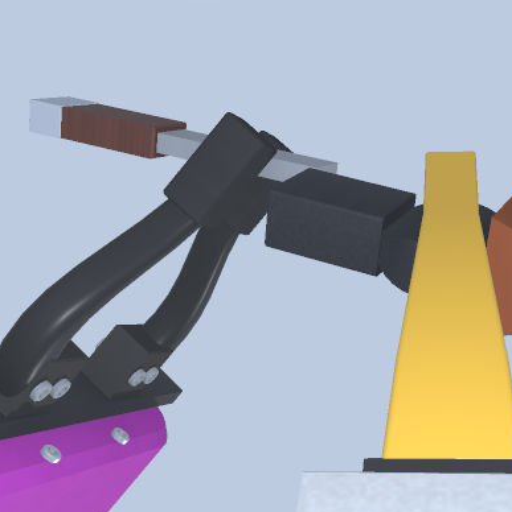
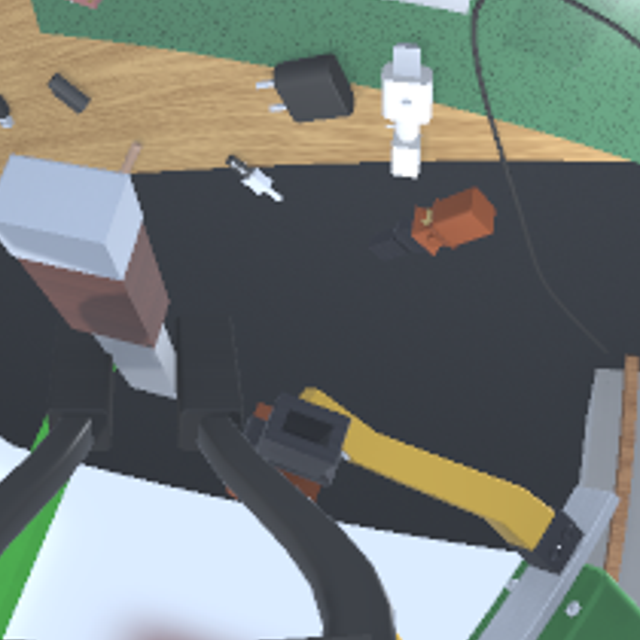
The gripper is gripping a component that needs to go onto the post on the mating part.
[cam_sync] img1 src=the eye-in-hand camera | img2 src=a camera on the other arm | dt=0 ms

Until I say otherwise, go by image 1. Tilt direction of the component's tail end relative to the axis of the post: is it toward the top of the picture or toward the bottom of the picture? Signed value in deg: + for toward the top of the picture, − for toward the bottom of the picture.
-1
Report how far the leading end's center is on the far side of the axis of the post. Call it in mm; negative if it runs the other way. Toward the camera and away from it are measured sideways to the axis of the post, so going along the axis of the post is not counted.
-34
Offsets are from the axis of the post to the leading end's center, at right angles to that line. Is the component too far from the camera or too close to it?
Too close to the camera, by 34 mm.
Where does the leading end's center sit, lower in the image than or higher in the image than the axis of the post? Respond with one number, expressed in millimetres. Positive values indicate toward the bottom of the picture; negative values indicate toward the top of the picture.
8
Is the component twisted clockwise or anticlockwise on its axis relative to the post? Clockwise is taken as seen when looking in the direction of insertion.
anticlockwise
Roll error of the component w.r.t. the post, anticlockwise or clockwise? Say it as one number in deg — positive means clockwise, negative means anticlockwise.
-6
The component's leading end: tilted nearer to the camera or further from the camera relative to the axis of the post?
nearer
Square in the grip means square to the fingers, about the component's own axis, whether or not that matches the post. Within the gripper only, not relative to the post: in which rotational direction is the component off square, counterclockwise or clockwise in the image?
Clockwise
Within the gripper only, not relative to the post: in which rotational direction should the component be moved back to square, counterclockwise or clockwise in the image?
Counterclockwise
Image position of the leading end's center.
(287, 205)
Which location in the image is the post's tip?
(326, 175)
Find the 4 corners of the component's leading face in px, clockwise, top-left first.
(268, 188), (309, 166), (304, 221), (263, 247)
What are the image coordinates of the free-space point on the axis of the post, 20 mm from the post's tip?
(403, 192)
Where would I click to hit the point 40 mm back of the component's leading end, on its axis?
(475, 254)
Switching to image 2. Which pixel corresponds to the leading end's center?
(308, 428)
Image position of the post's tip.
(158, 382)
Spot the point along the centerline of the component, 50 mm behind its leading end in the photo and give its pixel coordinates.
(282, 459)
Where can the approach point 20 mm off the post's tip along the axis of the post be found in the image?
(168, 401)
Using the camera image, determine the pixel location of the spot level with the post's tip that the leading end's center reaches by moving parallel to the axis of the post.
(311, 420)
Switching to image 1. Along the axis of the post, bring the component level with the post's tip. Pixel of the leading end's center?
(247, 196)
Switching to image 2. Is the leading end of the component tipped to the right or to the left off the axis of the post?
right
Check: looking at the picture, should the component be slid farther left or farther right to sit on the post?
Farther left
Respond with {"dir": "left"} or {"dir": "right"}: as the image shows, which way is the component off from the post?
{"dir": "right"}
